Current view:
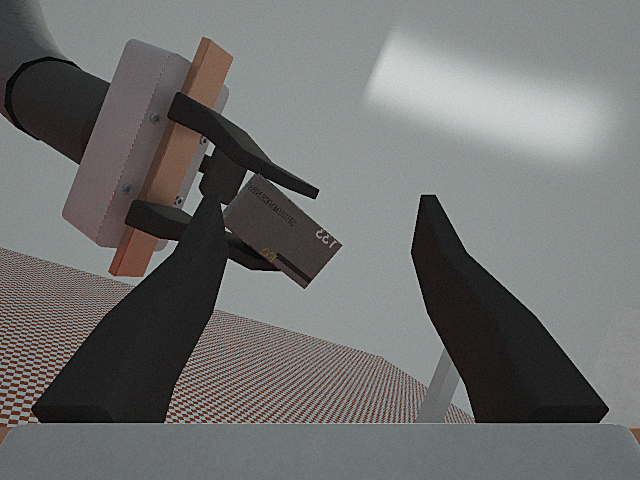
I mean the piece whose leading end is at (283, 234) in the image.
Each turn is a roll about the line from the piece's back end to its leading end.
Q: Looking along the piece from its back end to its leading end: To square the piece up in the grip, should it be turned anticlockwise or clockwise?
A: clockwise
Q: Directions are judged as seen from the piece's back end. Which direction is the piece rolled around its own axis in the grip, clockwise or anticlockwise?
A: anticlockwise
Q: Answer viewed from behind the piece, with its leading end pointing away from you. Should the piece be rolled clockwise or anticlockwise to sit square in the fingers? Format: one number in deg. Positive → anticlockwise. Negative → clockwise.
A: -16
